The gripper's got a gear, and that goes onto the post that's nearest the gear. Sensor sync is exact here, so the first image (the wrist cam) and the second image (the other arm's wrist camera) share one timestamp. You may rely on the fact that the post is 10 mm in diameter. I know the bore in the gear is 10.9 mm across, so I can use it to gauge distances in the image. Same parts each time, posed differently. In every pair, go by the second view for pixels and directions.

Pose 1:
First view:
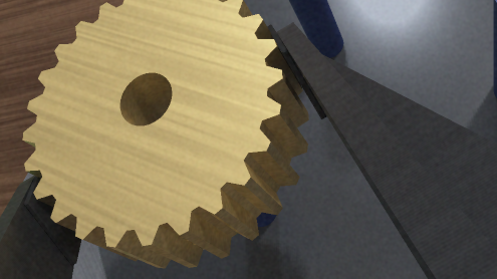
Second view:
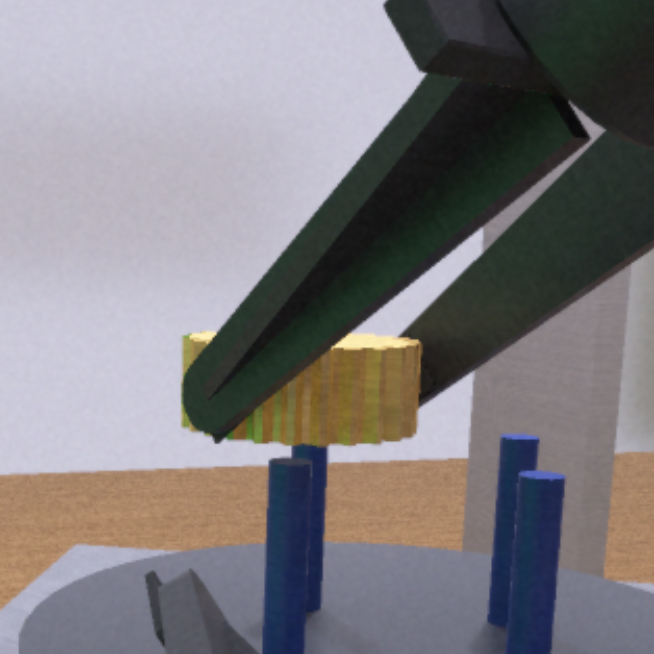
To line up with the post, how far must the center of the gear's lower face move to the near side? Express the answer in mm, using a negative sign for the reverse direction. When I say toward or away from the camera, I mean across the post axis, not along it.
1.1
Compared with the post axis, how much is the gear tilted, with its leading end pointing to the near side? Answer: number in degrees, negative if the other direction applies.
0
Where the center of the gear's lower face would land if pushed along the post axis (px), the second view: (296, 460)
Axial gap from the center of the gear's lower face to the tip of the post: 7.9 mm

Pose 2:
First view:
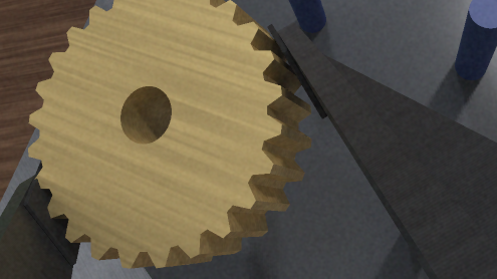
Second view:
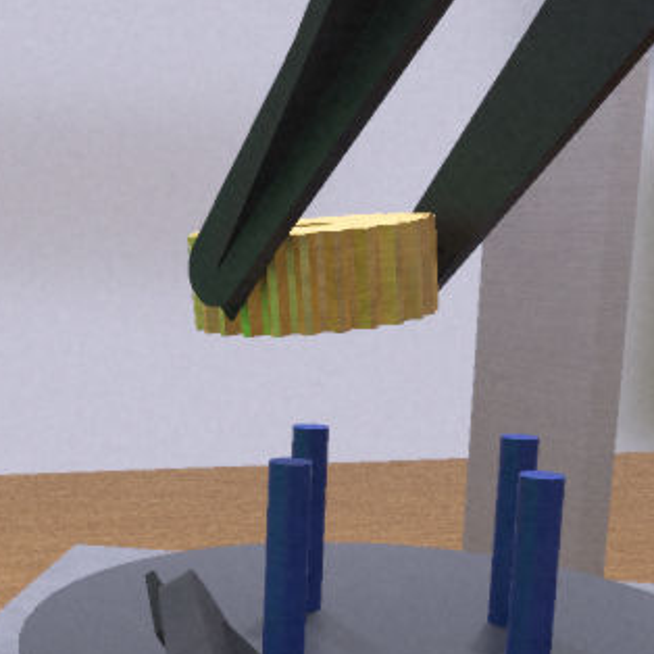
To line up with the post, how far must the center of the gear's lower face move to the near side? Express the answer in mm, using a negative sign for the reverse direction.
-2.0
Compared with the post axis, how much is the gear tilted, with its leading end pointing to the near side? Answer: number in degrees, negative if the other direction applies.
-5
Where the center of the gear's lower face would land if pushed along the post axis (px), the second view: (309, 463)
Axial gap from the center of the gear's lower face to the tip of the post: 33.2 mm

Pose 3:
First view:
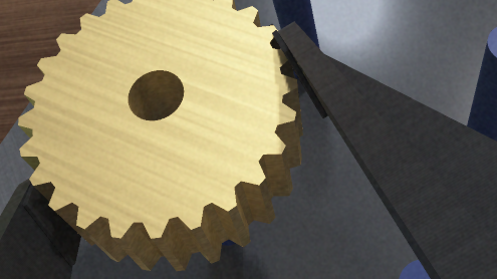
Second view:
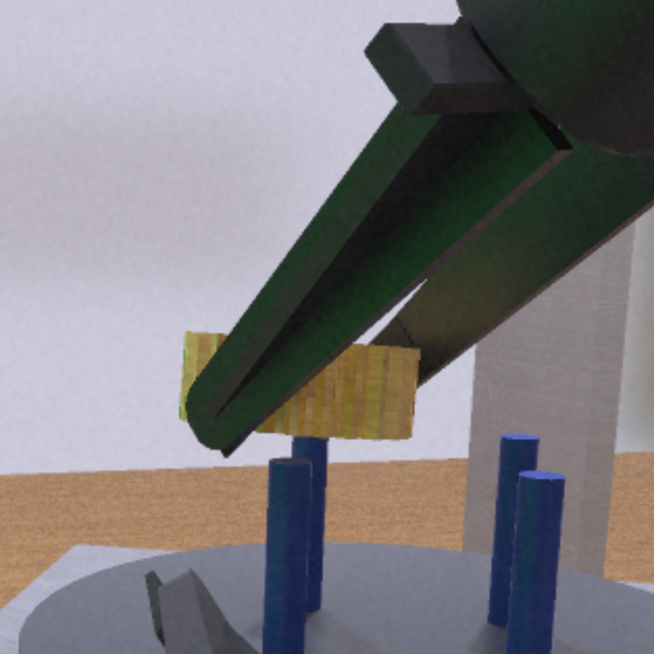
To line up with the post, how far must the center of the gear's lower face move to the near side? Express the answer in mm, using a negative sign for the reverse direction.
3.9
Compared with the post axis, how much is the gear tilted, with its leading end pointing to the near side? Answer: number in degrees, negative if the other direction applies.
5
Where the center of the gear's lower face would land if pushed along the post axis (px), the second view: (293, 458)
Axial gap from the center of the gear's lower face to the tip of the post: 7.3 mm

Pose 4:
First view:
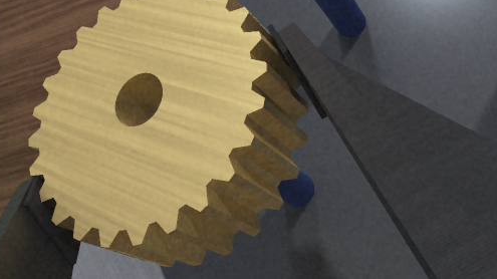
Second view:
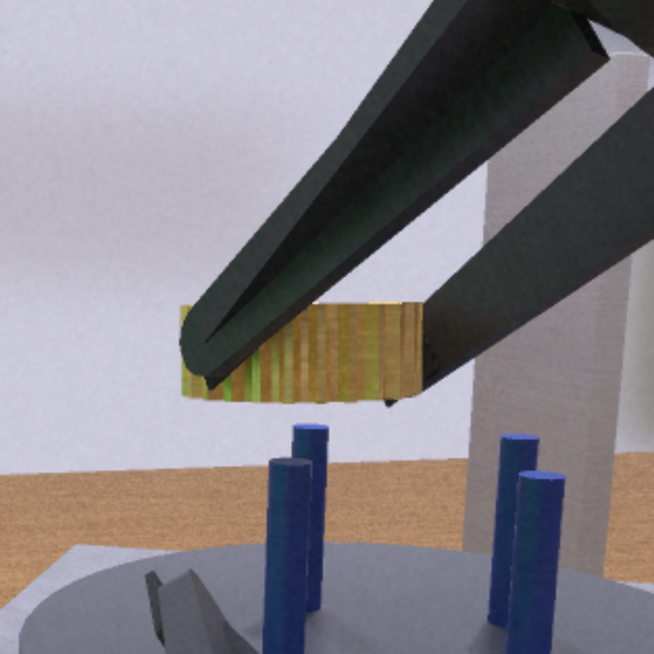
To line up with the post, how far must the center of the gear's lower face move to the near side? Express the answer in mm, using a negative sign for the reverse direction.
-1.7
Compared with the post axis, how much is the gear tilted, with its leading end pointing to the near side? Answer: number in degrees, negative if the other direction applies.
2
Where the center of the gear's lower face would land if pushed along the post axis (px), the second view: (297, 462)
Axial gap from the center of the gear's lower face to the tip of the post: 15.9 mm
